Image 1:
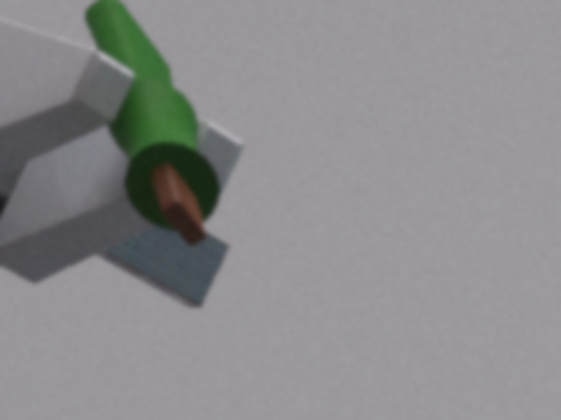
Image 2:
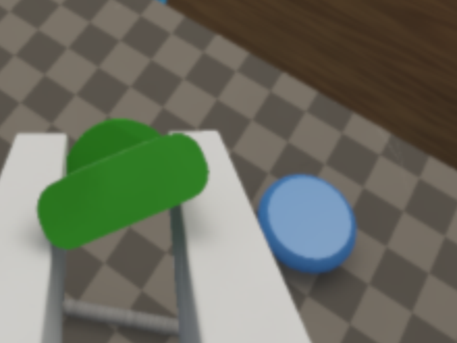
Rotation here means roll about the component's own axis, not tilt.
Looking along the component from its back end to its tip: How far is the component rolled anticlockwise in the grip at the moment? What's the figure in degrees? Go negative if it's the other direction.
21
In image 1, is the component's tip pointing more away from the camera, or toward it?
toward
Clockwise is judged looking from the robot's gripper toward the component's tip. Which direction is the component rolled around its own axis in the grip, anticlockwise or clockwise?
anticlockwise
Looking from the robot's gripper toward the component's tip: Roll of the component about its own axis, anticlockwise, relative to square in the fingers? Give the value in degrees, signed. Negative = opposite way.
21
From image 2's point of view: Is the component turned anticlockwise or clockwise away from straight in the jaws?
anticlockwise
